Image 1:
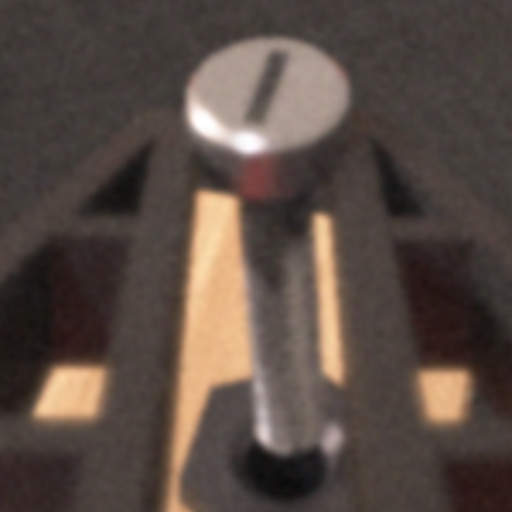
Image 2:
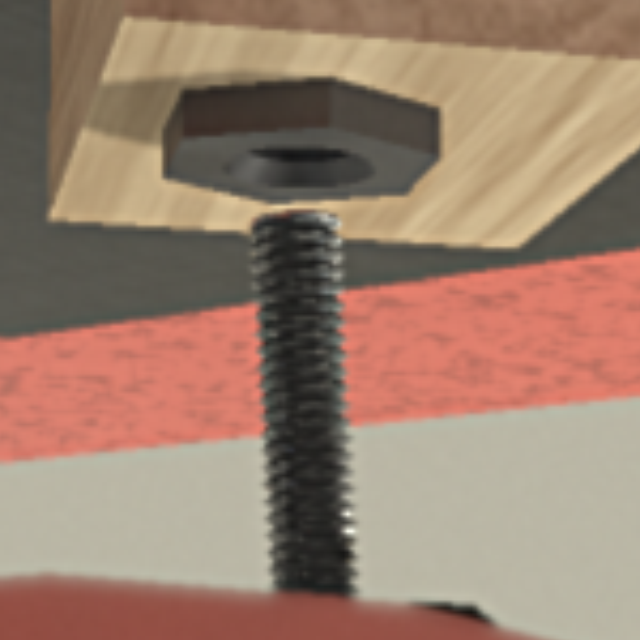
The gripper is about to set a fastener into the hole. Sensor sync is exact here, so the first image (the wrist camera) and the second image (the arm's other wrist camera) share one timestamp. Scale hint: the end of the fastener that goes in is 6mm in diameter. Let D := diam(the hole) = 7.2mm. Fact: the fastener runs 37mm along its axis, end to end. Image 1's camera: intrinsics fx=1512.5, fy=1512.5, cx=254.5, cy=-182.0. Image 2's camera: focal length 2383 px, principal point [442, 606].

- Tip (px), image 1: [291, 424]
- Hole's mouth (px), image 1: [287, 452]
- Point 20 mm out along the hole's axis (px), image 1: [290, 289]
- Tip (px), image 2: [294, 220]
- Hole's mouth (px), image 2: [299, 168]
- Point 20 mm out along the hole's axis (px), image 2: [297, 478]
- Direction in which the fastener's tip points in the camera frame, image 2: [-0.06, -0.99, 0.09]
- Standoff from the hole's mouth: 3 mm
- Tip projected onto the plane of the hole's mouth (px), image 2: [295, 169]
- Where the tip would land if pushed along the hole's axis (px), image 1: [290, 449]
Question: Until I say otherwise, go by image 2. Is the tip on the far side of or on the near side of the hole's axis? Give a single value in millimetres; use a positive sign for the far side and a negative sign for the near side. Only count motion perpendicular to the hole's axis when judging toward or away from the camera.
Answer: 0
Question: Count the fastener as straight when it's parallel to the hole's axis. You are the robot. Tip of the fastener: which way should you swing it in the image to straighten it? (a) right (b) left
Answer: a
